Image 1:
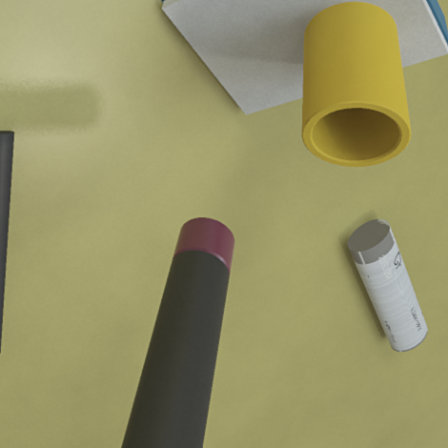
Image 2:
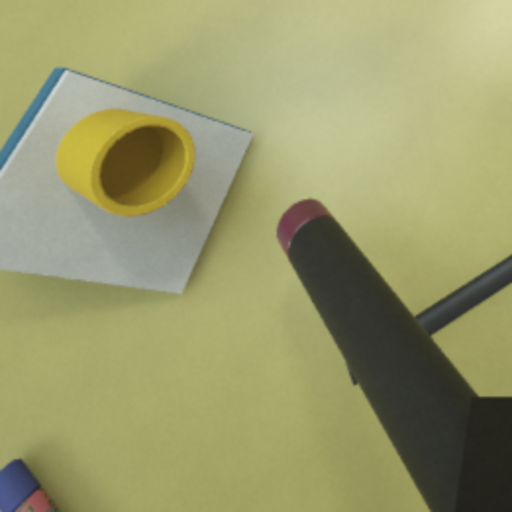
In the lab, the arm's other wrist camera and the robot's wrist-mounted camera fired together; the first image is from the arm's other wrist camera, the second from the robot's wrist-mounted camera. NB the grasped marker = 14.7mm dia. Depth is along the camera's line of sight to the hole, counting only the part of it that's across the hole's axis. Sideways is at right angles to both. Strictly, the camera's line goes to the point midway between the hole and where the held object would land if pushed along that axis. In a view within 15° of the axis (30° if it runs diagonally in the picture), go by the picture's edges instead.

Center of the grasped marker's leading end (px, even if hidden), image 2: [302, 223]
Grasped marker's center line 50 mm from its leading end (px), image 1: [170, 408]
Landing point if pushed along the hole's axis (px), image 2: [262, 208]
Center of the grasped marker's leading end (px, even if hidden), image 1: [207, 236]
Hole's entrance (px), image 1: [354, 136]
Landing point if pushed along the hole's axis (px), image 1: [217, 163]
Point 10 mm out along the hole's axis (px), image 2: [157, 169]
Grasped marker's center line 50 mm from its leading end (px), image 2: [370, 324]
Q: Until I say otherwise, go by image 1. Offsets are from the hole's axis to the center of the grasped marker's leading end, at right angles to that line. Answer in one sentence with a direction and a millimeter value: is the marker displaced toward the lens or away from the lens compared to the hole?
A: It is displaced 15.5 mm away from the lens.
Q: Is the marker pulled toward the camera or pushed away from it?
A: pushed
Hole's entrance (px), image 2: [145, 165]
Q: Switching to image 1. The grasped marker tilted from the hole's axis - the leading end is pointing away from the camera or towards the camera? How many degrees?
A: Away, 16 degrees
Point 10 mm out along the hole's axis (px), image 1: [356, 167]
